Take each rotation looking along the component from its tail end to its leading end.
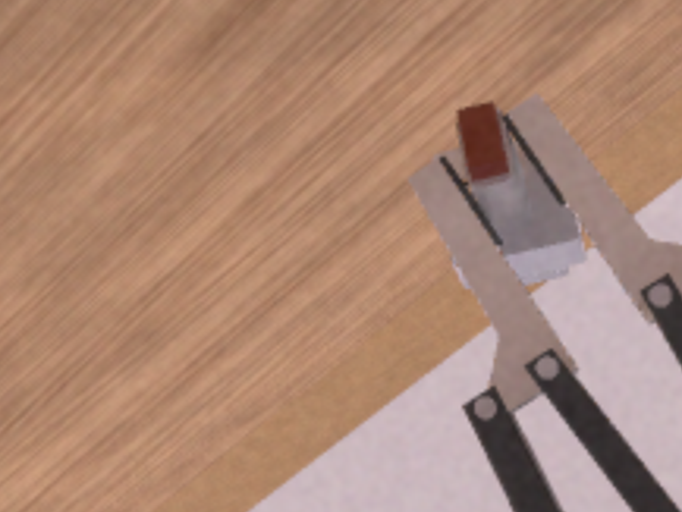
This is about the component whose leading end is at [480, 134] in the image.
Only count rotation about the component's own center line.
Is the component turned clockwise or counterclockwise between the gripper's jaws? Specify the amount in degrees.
19° counterclockwise
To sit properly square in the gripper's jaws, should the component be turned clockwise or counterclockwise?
clockwise
